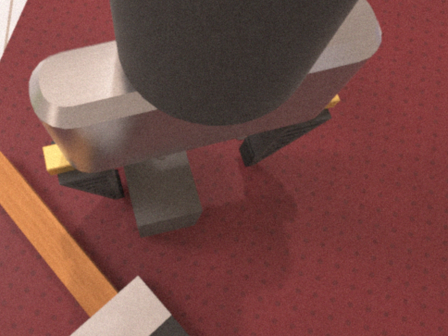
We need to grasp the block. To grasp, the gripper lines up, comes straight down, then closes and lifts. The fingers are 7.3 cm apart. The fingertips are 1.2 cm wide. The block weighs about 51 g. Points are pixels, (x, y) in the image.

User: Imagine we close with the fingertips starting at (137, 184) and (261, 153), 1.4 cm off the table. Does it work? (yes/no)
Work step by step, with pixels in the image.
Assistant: Way in: a finger hits the block at (135, 183).
Answer: no
